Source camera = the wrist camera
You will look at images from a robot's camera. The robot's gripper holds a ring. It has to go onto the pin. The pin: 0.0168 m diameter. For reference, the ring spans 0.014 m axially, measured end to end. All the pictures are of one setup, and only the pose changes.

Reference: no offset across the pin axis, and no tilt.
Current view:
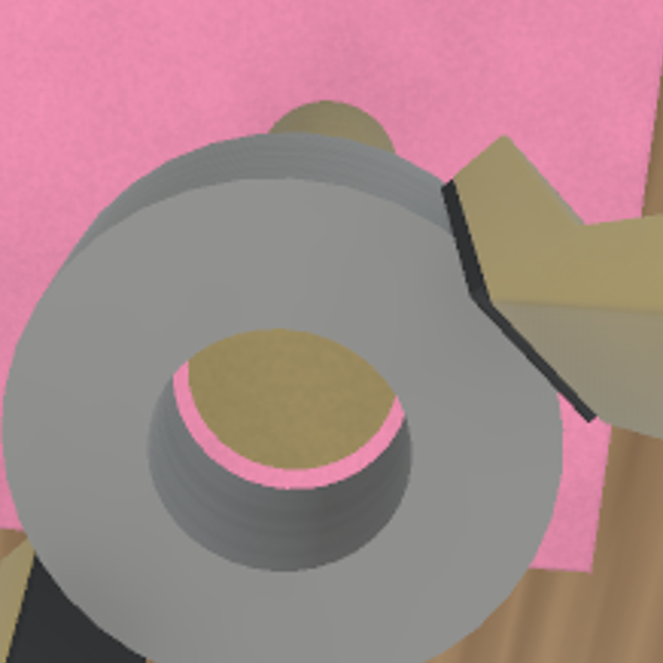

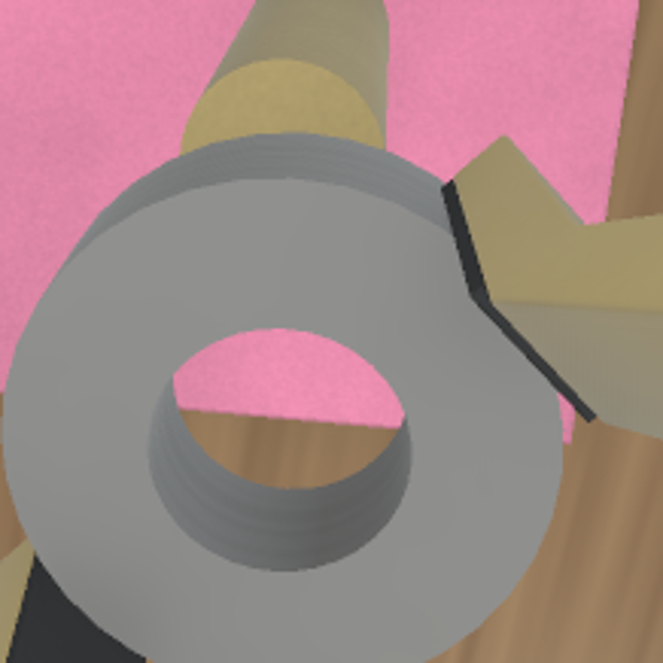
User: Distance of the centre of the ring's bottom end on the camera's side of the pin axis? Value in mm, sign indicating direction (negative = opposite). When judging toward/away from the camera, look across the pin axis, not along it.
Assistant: -14.1
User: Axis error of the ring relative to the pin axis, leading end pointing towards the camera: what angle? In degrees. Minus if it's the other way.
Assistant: 0.0
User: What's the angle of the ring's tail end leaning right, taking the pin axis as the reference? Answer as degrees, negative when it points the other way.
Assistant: 0.0
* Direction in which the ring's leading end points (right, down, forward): [0.08, -0.39, 0.92]
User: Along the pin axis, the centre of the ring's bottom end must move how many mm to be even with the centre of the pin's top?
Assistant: Hard to tell from nearly end-on: probably 0 to 13 mm. A look from the side would help.
